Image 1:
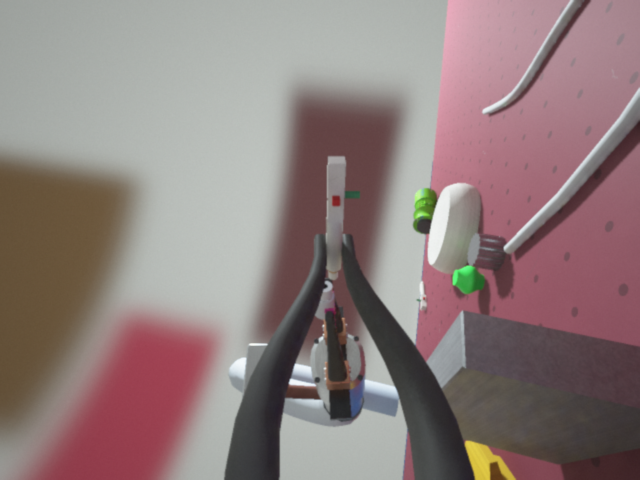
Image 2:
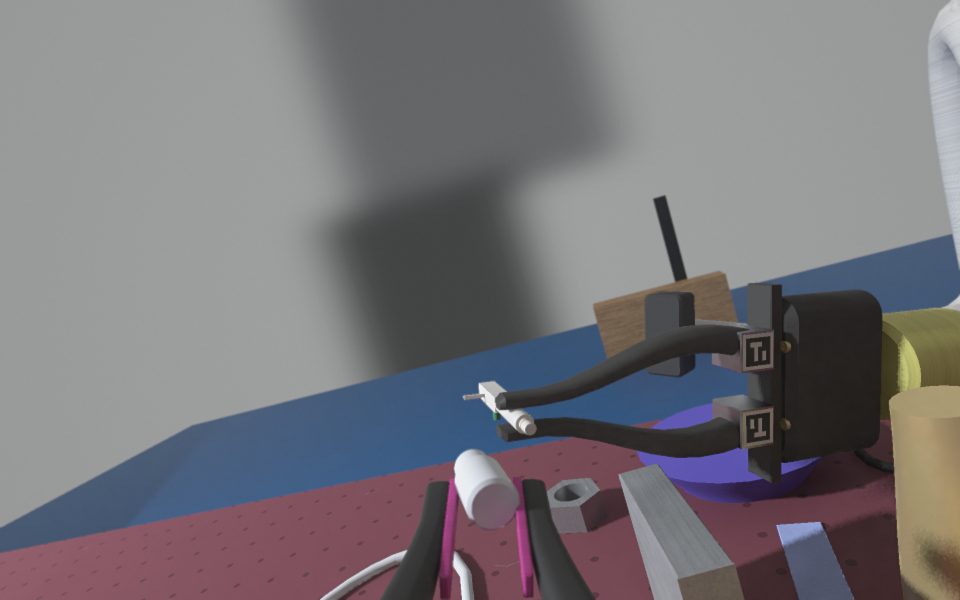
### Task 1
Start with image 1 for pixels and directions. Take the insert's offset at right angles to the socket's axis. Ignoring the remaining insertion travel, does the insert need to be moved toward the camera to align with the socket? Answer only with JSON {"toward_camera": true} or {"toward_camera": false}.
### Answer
{"toward_camera": false}

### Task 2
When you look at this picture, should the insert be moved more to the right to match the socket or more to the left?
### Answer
left

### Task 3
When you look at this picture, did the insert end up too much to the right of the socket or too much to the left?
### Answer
right
